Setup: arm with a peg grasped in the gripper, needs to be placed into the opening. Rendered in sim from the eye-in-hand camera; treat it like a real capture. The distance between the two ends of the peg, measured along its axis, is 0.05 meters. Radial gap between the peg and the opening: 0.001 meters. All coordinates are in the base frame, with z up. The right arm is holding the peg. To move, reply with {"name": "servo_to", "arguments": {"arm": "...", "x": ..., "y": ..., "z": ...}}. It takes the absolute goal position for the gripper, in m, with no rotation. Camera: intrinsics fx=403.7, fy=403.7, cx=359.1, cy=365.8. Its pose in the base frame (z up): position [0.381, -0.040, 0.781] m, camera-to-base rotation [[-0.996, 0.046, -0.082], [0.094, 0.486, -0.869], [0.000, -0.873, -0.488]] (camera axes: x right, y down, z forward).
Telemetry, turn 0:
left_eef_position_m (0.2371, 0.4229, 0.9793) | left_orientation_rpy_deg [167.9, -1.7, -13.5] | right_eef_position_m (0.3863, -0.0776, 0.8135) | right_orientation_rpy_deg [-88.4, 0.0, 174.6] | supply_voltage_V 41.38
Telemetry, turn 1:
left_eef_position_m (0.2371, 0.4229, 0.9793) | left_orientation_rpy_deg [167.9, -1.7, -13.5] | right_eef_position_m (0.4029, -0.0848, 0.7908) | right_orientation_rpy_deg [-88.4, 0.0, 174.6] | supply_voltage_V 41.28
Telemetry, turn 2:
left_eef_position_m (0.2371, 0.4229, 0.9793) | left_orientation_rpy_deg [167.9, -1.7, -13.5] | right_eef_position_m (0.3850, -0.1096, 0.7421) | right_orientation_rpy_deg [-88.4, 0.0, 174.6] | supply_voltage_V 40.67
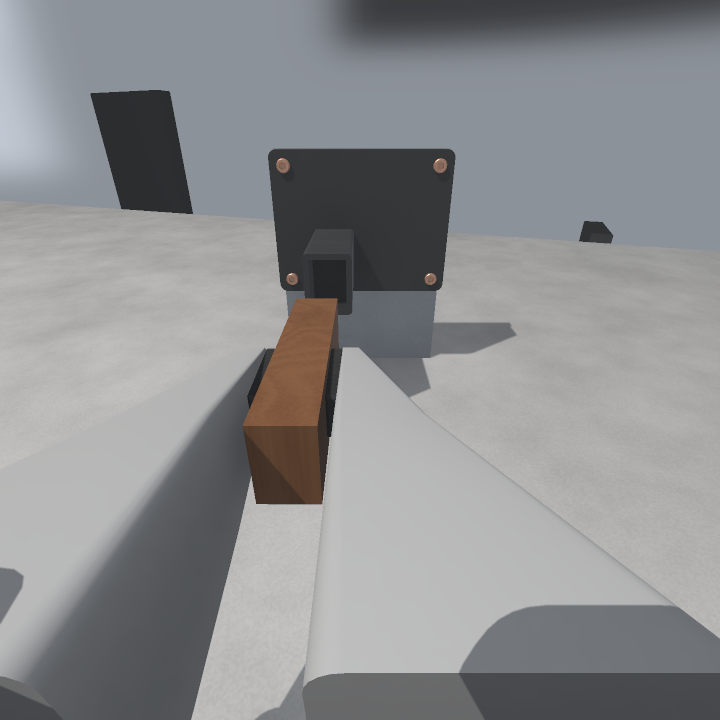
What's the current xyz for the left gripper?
(0.2371, 0.4229, 0.9793)
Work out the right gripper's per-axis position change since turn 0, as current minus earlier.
(-0.0013, -0.0320, -0.0714)
